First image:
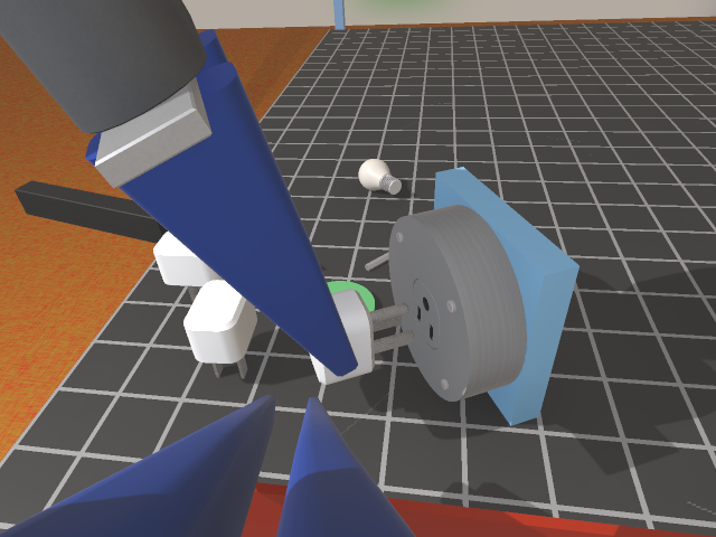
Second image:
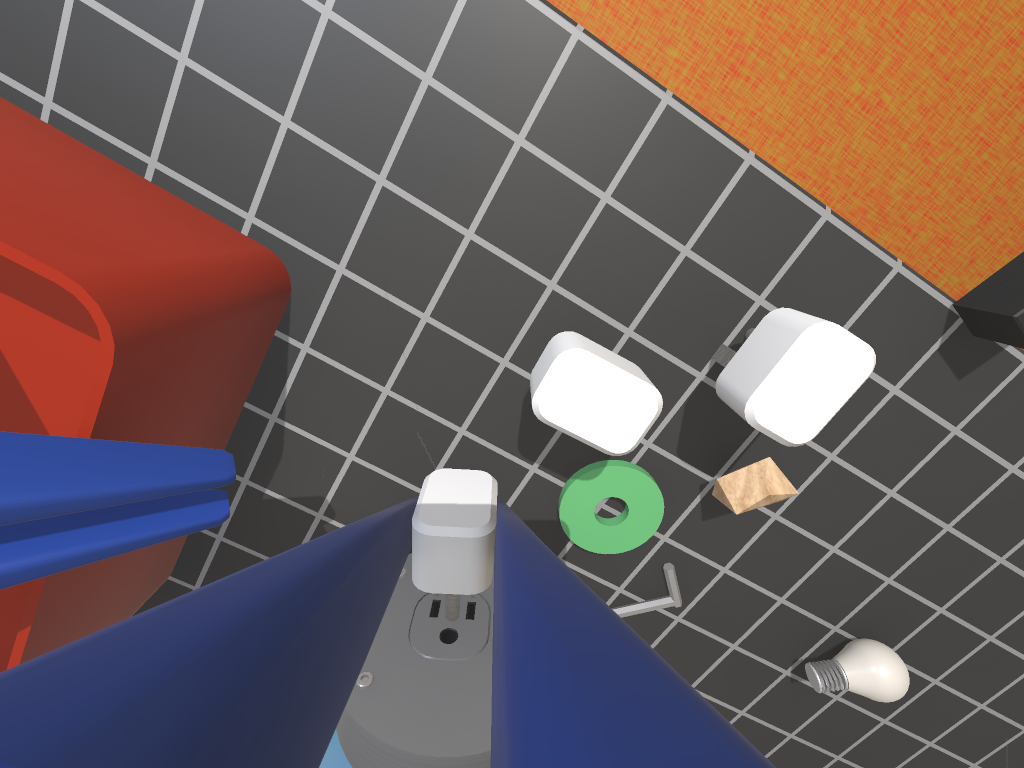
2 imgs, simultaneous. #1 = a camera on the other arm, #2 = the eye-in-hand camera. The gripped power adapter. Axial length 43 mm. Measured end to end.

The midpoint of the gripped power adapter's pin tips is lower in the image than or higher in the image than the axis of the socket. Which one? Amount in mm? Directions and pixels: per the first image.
higher, 0.4 mm

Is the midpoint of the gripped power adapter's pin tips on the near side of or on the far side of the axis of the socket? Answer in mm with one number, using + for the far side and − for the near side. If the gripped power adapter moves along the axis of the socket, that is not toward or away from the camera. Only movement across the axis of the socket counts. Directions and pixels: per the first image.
0.7
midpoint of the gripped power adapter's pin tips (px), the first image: [406, 318]
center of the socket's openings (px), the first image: [425, 314]
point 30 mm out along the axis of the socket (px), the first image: [360, 331]
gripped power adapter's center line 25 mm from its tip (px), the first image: [351, 333]
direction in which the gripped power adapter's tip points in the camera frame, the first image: [0.95, -0.23, 0.22]
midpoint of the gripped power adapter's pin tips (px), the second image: [454, 602]
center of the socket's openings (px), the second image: [451, 621]
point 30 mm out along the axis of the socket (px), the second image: [453, 551]
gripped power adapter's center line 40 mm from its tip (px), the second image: [457, 502]
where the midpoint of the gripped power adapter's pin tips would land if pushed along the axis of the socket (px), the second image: [453, 621]
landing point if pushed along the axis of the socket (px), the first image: [424, 313]

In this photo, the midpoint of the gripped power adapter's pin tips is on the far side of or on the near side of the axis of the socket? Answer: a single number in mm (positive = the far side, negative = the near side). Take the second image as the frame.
0.1
